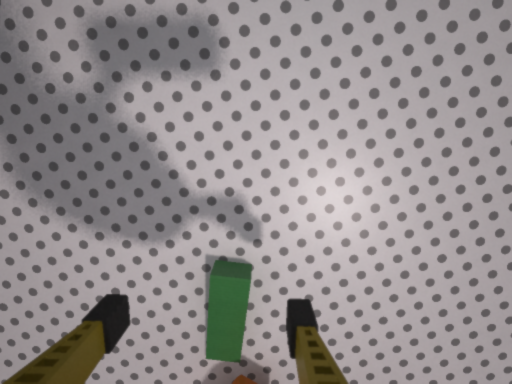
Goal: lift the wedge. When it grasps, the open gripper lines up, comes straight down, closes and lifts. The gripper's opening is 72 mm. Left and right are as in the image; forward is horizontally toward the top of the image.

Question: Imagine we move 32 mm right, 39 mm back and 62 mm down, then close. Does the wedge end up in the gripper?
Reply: No

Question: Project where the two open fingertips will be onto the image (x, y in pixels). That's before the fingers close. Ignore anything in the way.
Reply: (220, 304) and (321, 307)
